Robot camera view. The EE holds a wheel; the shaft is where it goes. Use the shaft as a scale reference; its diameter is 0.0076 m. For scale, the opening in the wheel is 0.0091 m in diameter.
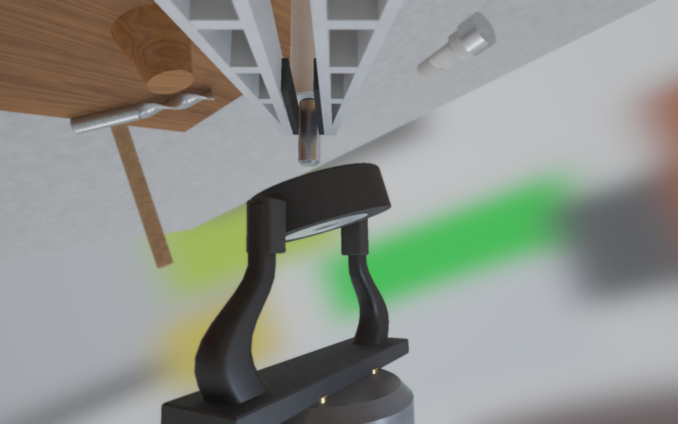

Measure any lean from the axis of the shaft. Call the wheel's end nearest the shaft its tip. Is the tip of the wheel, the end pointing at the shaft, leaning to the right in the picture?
No
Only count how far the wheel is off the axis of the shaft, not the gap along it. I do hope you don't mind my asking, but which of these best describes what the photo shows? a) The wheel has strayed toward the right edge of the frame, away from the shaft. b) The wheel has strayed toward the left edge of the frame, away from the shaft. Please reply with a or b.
a
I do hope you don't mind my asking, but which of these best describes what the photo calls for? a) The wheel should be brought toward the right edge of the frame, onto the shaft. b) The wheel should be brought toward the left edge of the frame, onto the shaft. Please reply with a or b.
b
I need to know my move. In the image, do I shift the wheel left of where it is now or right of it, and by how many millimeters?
Left of it, 1.4 mm
